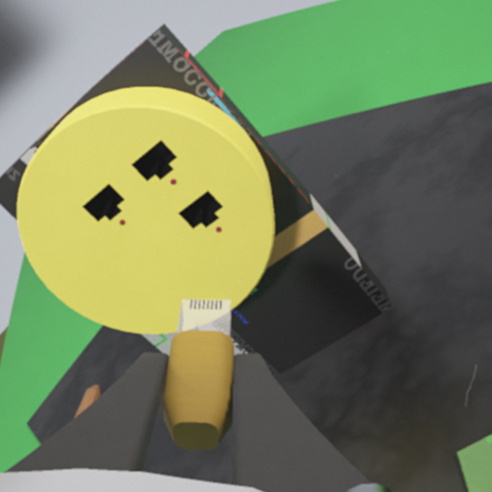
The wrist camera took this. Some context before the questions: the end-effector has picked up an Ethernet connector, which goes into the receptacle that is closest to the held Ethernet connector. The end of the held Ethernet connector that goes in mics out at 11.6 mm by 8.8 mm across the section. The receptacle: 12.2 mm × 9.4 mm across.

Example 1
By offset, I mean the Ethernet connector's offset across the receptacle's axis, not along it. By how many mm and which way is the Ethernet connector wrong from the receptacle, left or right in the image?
4.2 mm right

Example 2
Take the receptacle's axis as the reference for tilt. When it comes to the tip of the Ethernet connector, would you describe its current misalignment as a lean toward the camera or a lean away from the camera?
Toward

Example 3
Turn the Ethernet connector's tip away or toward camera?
away

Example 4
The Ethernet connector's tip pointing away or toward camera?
toward

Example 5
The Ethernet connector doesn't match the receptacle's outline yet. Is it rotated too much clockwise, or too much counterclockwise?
It's rotated too much clockwise.

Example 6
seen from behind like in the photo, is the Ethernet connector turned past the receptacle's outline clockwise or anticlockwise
clockwise

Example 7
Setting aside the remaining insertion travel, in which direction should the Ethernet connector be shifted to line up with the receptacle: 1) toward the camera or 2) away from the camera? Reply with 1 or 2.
1

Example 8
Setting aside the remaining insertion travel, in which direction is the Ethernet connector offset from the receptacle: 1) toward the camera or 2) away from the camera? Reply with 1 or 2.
2
